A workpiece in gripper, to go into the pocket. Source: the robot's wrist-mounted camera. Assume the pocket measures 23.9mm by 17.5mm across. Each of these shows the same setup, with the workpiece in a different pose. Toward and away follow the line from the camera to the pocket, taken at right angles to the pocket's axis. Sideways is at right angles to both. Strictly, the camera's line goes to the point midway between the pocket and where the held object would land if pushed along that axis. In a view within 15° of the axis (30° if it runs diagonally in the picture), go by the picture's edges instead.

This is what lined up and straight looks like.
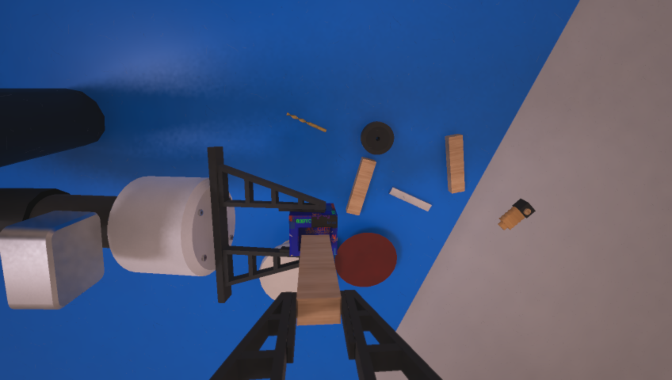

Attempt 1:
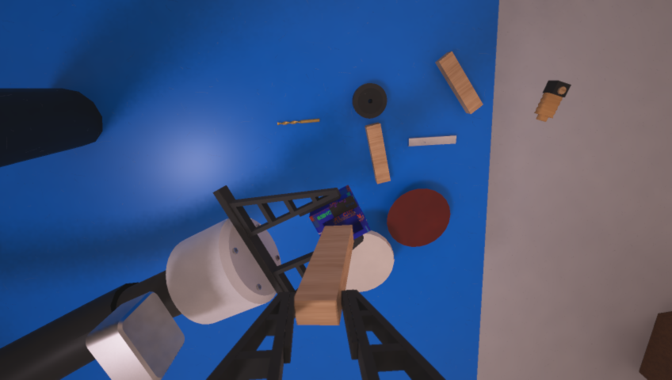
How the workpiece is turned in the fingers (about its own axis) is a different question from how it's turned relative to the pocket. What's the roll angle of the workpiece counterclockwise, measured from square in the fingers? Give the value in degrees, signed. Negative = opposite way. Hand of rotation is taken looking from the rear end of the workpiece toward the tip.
7.4
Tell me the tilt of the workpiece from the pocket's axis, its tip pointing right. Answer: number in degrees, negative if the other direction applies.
9.9
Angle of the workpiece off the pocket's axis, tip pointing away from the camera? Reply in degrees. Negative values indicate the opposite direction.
-3.0
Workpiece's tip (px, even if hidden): (339, 233)

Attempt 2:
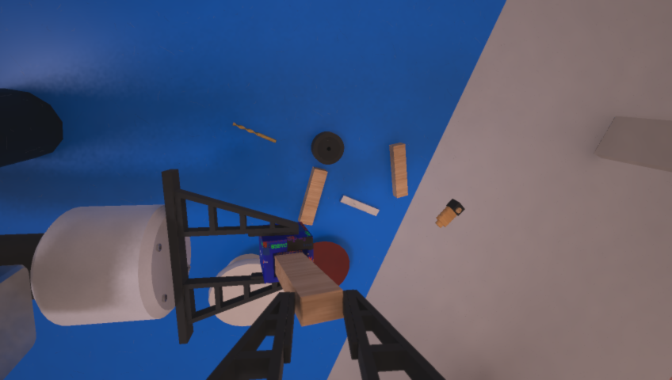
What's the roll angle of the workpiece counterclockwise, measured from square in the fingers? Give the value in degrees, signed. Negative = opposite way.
2.5
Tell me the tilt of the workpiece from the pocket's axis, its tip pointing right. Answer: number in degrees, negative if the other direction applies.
-3.9
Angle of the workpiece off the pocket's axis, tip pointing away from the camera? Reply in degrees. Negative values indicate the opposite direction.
9.2
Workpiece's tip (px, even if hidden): (288, 262)

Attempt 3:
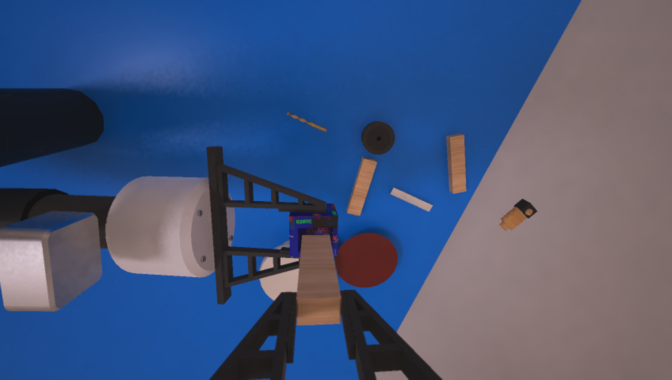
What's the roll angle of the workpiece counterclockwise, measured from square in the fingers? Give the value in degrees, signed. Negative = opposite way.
0.0
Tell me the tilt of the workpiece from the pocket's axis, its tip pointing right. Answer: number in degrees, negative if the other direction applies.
0.2
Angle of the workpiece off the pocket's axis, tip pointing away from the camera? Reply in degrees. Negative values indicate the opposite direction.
0.1
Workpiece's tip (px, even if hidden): (315, 243)

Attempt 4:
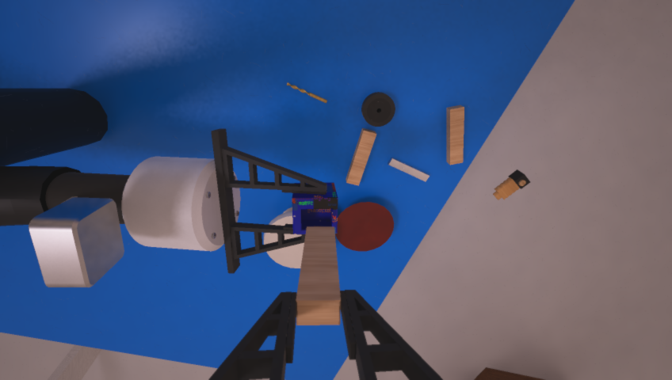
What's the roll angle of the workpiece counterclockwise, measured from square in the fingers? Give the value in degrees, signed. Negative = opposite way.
-0.1
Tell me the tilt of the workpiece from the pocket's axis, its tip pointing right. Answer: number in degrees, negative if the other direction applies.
2.5
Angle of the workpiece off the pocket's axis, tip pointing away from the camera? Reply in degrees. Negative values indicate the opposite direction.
3.7
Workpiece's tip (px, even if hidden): (320, 234)
